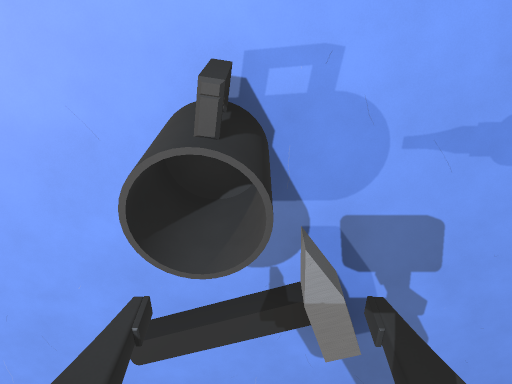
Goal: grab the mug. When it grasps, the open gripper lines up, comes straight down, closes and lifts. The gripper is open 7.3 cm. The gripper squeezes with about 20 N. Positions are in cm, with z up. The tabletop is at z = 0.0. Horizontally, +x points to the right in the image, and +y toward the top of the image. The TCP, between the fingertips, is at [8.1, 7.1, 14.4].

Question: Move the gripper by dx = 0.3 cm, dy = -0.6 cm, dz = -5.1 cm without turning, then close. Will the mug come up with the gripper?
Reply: No.

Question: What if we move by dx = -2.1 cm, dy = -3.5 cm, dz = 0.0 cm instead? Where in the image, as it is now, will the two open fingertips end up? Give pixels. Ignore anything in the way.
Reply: [108, 371] and [297, 371]

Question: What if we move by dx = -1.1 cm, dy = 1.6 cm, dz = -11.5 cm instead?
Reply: [179, 141] and [301, 141]

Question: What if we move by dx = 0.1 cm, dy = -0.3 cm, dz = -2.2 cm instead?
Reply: [169, 270] and [353, 270]

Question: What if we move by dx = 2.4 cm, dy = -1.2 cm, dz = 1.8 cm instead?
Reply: [216, 373] and [449, 374]

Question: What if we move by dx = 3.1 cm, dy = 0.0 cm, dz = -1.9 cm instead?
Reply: [244, 268] and [432, 268]

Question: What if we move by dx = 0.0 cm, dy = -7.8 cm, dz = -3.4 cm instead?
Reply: [188, 367] and [327, 367]
